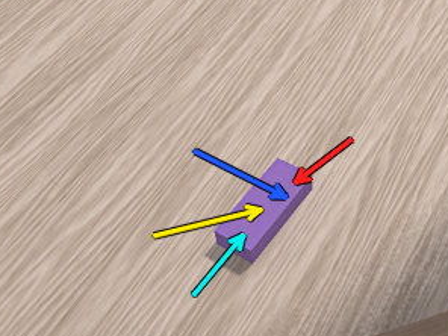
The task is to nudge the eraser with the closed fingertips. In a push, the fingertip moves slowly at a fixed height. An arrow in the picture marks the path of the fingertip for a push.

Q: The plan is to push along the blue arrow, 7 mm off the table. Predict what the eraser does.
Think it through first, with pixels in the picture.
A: The push goes from (195, 151) to (284, 196).
In the picture, it goes mostly right.
The center of mass is at (265, 208).
The push's line passes above the center of mass.
Pushing right, above the center of mass, turns it clockwise.
Answer: It slides, and turns clockwise by about 35° (seen from above).
